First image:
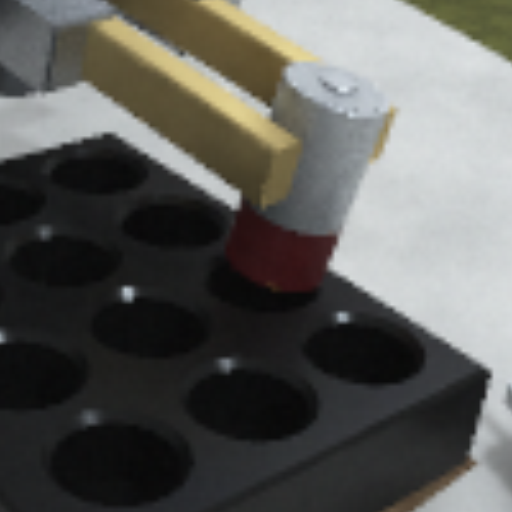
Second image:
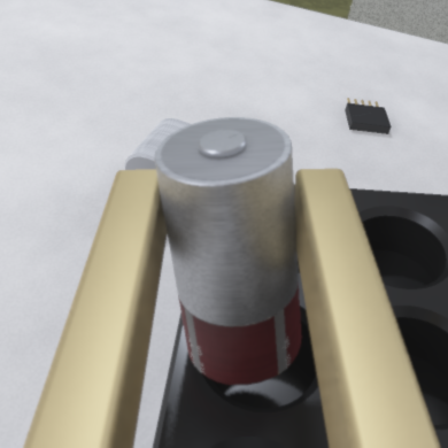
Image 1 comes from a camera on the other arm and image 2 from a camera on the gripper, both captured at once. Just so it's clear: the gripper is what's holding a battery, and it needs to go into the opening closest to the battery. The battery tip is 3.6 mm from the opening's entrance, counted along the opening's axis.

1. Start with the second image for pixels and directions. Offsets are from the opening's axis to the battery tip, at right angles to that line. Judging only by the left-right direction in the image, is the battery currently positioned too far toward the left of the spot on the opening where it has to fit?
Yes
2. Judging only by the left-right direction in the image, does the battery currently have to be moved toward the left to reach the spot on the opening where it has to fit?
No
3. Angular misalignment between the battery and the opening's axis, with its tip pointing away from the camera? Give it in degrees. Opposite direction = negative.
-9
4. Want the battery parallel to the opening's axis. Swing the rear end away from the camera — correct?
no
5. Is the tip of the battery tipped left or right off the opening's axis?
right
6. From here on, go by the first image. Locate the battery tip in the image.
(274, 262)
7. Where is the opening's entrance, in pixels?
(260, 279)
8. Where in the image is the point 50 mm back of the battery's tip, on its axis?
(338, 86)
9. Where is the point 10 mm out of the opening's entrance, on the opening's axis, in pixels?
(265, 244)
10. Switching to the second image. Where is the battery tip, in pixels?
(244, 337)
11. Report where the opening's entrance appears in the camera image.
(262, 347)
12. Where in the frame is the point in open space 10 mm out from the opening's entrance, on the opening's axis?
(263, 321)
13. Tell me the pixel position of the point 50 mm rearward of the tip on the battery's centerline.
(222, 146)
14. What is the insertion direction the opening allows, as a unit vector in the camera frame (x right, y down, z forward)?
[0.00, 0.81, 0.58]
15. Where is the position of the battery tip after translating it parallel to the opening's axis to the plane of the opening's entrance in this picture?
(243, 347)
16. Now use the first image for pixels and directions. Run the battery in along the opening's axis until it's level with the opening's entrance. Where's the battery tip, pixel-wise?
(272, 274)
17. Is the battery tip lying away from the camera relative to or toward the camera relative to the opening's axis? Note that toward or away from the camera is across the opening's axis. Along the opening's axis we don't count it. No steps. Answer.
away
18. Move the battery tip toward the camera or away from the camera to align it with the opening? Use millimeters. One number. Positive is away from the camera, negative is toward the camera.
-3.3
